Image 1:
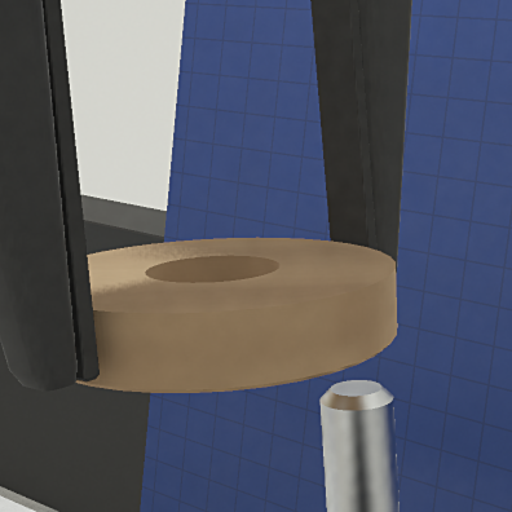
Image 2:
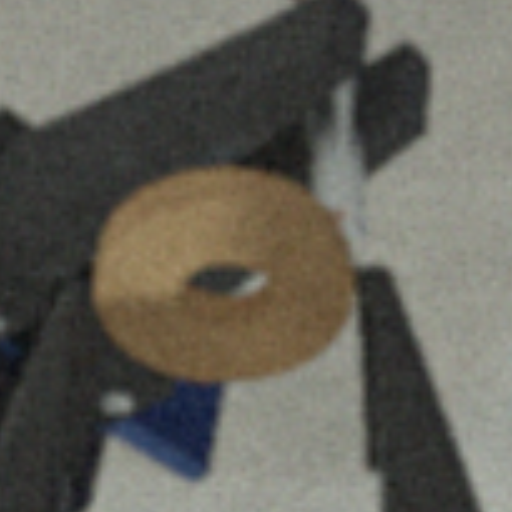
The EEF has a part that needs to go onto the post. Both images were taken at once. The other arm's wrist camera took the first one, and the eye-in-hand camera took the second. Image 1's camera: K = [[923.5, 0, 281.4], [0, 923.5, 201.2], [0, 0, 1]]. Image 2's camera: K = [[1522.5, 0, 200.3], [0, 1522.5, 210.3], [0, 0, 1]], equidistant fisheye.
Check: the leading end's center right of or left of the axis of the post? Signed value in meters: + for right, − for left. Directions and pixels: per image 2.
-0.0129

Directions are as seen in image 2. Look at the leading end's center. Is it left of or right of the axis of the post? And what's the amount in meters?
Left, 0.0129 m

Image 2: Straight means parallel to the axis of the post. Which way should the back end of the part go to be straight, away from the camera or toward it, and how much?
Toward the camera, 2 degrees.

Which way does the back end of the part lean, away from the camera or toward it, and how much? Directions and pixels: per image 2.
Away from the camera, 2 degrees.

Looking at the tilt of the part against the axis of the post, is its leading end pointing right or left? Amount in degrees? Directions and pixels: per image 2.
0°

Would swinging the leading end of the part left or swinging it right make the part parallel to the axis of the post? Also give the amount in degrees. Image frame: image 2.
0°

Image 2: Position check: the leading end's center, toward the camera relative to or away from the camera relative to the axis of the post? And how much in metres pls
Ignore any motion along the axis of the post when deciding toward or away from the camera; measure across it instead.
Toward, 0.0023 m
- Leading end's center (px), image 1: (216, 334)
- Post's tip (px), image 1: (356, 387)
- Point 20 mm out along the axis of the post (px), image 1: (342, 157)
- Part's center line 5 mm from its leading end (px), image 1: (213, 271)
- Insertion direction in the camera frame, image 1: [0.07, 0.99, 0.10]
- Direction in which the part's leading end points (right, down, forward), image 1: [0.04, 0.99, 0.13]
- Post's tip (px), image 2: (340, 234)
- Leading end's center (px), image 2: (225, 263)
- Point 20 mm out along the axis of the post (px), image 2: (346, 360)
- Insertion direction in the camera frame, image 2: [0.03, -0.65, 0.76]
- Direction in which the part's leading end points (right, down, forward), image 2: [0.03, -0.68, 0.74]
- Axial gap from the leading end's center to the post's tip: 0.0072 m
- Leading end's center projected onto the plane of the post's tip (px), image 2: (227, 220)
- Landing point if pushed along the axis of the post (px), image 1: (223, 424)

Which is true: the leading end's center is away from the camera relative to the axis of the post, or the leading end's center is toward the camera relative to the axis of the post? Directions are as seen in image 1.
Toward

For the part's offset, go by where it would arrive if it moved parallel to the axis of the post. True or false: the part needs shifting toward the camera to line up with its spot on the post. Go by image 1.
False
